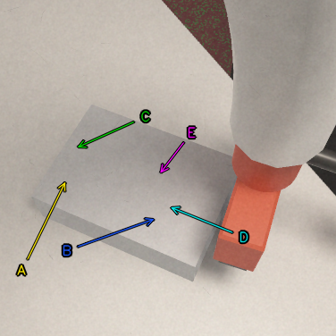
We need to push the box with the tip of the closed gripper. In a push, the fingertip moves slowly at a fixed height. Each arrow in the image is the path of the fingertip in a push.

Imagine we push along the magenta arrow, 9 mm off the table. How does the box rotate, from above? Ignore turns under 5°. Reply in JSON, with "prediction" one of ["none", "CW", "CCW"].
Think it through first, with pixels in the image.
The push goes from [183, 142] to [161, 172].
In the image, it goes mostly down.
The center of mass is at [139, 189]. Projected to the push's height, it's at [140, 195].
The push's line passes through the center of mass.
Pushing down, through the center of mass, slides it with almost no turn.
Answer: {"prediction": "none"}
